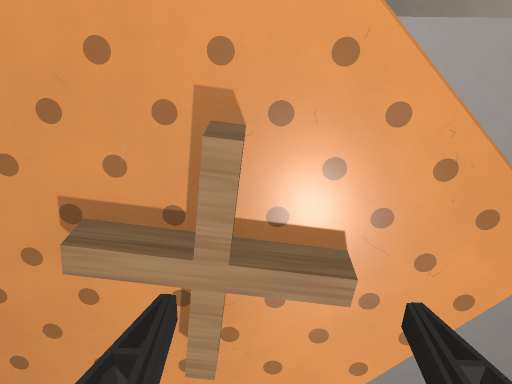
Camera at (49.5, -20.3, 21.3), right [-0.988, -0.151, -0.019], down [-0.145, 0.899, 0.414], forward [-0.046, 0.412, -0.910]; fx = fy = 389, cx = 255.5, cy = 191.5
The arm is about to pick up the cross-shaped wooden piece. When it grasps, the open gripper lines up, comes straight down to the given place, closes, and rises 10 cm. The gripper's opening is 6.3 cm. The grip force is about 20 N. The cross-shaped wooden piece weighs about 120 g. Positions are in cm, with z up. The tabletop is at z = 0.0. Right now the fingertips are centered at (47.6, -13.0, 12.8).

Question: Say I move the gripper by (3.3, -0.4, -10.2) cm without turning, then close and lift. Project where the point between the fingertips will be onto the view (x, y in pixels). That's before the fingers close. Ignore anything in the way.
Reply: (214, 158)

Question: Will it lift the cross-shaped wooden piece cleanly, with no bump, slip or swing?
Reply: Yes.

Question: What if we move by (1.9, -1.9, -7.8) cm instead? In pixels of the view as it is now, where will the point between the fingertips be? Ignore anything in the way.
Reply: (244, 149)

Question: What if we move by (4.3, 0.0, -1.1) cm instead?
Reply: (146, 265)

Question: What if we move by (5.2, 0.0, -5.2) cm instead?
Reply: (151, 201)

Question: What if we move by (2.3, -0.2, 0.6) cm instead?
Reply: (206, 310)
